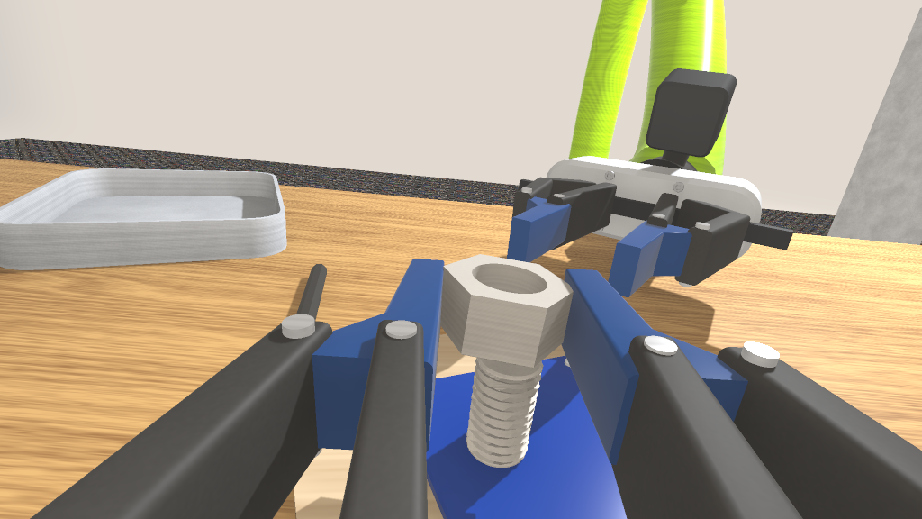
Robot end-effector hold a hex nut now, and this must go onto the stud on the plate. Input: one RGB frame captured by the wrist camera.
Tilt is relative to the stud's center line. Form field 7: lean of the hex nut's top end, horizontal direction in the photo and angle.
Right, 3°

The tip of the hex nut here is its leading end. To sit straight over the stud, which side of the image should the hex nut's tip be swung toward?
Right

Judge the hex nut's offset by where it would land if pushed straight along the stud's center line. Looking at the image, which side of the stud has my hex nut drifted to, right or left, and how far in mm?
Left, 3 mm
